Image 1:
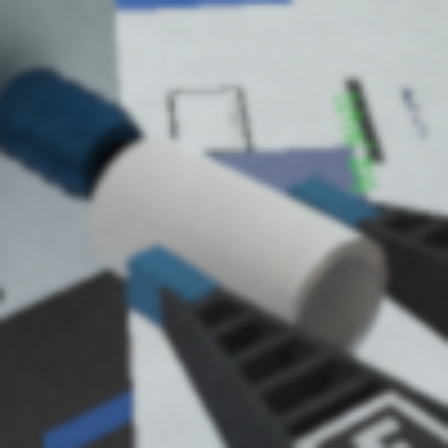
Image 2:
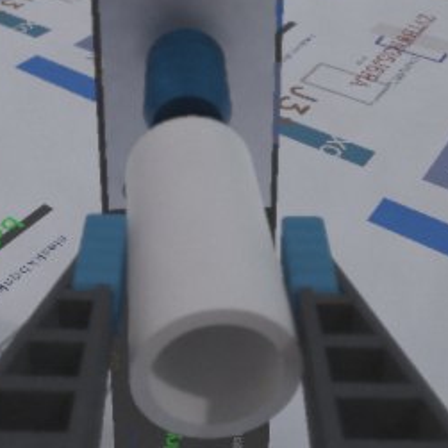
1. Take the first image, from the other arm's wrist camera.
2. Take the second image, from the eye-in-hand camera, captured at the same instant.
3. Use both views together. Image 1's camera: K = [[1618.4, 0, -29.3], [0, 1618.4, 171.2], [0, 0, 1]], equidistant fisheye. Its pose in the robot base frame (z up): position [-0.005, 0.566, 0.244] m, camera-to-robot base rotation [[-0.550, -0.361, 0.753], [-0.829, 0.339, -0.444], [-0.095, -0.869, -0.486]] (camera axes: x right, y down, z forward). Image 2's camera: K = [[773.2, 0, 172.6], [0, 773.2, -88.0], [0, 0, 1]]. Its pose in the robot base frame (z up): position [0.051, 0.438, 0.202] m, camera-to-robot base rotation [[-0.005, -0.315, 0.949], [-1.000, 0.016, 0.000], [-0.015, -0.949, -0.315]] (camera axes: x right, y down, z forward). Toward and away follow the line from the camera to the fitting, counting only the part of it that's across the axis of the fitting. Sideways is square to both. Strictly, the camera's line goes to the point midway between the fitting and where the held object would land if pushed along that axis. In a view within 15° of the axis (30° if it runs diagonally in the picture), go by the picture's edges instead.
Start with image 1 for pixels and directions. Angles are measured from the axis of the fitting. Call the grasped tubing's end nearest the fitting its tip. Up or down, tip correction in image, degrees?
Up 2°
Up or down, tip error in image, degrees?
Down 2°
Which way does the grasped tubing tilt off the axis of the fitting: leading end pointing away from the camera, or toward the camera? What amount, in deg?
Toward, 4°
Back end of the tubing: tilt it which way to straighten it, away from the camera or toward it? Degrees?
Toward the camera, 4°
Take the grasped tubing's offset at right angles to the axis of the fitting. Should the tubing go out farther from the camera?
No
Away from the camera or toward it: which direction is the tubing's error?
Away from the camera.
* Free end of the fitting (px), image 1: [116, 163]
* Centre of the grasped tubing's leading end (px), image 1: [140, 203]
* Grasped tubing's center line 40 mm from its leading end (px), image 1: [333, 310]
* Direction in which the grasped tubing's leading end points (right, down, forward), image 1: [-0.60, -0.36, 0.71]
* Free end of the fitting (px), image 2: [188, 127]
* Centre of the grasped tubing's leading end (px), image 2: [188, 169]
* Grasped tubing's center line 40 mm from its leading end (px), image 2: [216, 372]
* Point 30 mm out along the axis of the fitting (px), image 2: [193, 247]
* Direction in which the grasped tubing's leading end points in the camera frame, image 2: [-0.07, -0.34, 0.94]
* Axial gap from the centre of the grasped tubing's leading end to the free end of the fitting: 6 mm
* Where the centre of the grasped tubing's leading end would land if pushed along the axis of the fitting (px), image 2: [188, 149]
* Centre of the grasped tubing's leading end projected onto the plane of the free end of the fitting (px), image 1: [117, 189]
